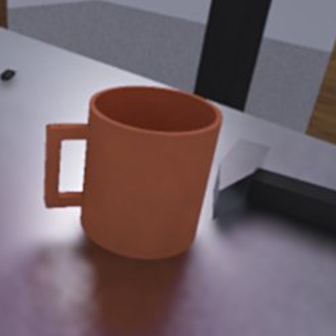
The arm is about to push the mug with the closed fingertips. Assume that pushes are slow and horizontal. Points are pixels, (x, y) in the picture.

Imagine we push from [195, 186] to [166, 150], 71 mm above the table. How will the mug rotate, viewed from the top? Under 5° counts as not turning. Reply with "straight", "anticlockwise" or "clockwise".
anticlockwise
